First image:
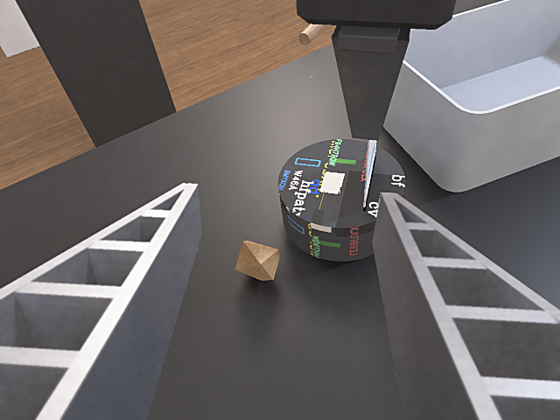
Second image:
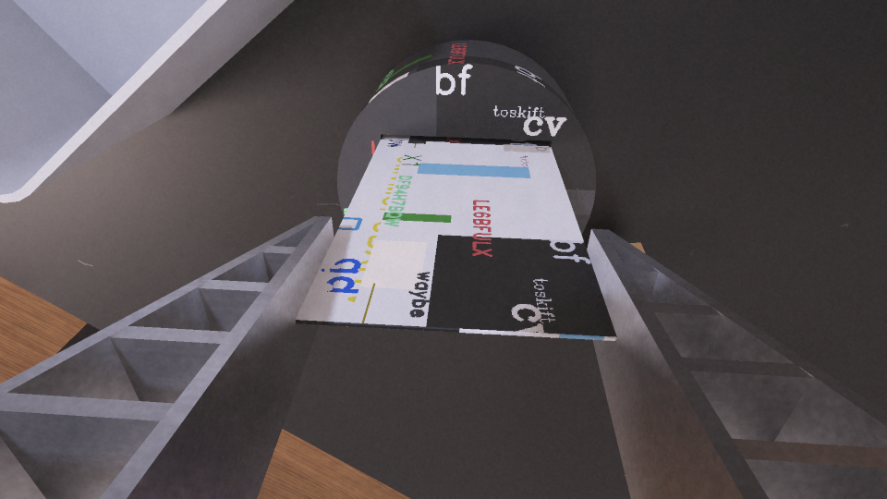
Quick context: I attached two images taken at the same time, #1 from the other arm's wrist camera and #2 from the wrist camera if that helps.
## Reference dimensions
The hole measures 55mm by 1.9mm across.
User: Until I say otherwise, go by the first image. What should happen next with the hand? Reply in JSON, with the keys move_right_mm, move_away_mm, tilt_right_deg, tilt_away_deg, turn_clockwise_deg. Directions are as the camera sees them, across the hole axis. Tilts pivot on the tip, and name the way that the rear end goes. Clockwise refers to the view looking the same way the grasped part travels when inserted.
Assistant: {"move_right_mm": 0.2, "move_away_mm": -0.1, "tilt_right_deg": 0, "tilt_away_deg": 0, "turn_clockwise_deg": 0}

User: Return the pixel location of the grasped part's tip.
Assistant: [369, 179]

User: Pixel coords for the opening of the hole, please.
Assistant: [369, 182]

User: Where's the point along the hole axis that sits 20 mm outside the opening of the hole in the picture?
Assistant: [371, 160]

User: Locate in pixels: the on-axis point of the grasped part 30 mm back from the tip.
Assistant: [372, 145]

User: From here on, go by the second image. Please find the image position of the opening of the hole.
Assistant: [465, 140]

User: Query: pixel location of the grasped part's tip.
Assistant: [464, 143]

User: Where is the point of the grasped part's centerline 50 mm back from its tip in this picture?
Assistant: [460, 223]

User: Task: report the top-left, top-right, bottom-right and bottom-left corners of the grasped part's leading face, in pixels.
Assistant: [384, 139], [546, 145], [545, 148], [385, 142]

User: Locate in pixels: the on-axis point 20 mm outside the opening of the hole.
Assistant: [463, 165]

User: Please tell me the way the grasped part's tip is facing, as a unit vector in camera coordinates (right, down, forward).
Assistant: [0.06, -0.55, 0.83]

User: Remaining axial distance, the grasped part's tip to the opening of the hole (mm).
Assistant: 2.5 mm

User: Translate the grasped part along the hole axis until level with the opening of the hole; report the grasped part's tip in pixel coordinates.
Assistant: [465, 141]

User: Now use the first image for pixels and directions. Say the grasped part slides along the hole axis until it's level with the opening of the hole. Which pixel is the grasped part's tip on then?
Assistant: [369, 181]
